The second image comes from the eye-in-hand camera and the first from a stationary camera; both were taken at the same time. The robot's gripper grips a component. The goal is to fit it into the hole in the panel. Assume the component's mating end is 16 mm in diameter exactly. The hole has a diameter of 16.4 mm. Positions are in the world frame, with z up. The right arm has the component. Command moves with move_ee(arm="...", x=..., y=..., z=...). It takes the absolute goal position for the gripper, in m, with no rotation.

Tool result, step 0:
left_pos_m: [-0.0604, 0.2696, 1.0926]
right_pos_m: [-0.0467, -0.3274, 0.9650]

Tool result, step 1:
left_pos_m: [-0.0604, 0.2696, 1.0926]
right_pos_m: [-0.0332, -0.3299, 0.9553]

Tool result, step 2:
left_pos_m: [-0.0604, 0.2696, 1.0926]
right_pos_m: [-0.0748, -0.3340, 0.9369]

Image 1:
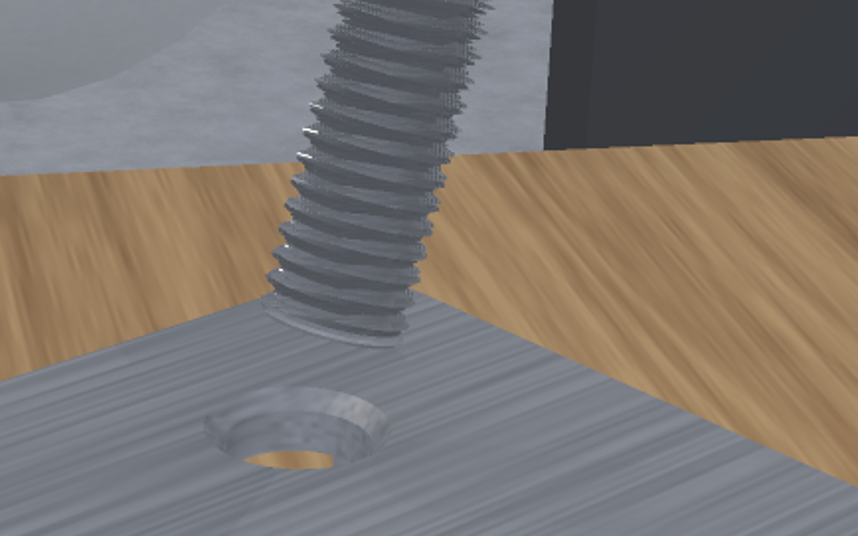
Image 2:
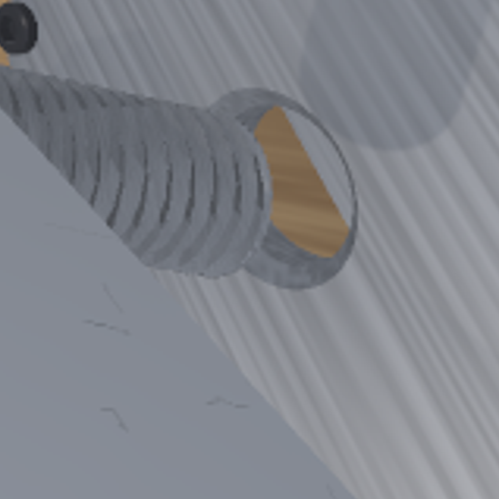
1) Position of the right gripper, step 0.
[-0.0467, -0.3274, 0.9650]
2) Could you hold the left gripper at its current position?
move_ee(arm="left", x=-0.0604, y=0.2696, z=1.0926)
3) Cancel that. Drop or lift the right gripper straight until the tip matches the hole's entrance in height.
move_ee(arm="right", x=-0.0748, y=-0.3340, z=0.9228)
